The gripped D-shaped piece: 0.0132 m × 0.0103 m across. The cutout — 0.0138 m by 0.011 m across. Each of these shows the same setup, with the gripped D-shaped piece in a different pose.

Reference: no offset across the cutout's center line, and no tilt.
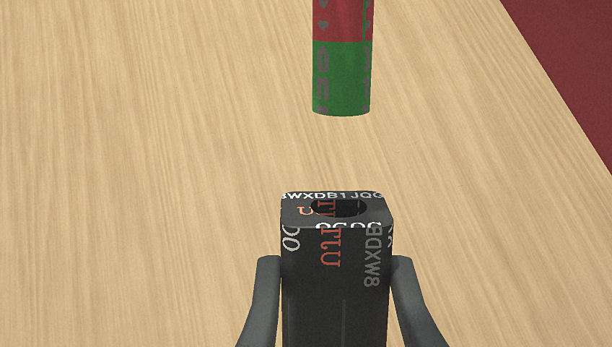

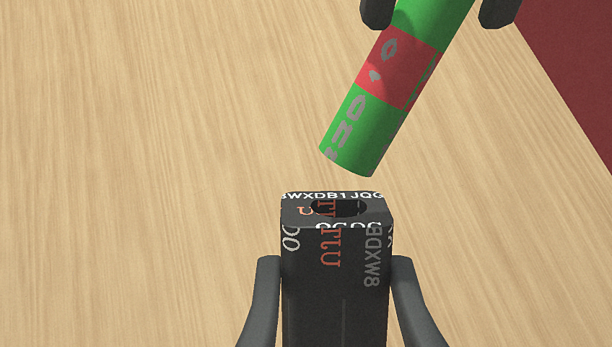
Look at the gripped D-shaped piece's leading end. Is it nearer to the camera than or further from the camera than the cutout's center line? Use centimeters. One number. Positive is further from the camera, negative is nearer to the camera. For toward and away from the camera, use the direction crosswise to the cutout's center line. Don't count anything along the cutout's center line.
-1.0
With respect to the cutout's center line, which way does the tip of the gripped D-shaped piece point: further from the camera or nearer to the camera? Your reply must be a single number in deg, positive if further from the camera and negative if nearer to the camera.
-3
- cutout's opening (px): (338, 206)
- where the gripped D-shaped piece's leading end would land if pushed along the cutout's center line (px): (343, 223)
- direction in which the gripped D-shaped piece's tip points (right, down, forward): [-0.46, 0.84, 0.29]
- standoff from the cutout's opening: 1.5 cm

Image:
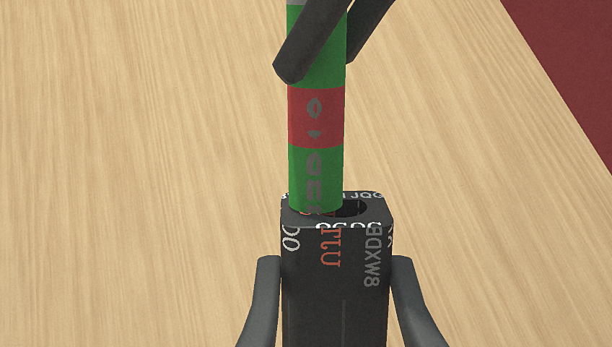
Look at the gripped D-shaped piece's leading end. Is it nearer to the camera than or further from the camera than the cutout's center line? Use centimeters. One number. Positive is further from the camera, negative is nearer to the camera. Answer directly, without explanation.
0.0
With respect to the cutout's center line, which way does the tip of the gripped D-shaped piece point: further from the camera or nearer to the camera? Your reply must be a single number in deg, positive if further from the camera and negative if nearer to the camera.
0
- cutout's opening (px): (338, 206)
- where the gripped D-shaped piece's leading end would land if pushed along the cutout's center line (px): (315, 205)
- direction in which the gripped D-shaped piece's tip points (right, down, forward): [0.00, 0.94, 0.33]
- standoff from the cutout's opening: 0.1 cm

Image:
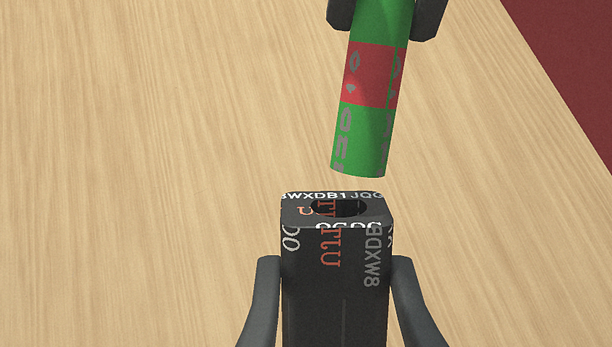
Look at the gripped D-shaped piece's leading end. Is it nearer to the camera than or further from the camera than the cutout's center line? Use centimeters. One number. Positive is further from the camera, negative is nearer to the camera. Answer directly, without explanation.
0.0
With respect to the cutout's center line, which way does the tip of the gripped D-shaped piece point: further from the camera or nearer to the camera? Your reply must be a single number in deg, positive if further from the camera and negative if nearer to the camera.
-7
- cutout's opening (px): (338, 206)
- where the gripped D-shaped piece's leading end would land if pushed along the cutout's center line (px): (356, 207)
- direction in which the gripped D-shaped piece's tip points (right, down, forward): [-0.14, 0.96, 0.23]
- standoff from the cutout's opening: 0.9 cm
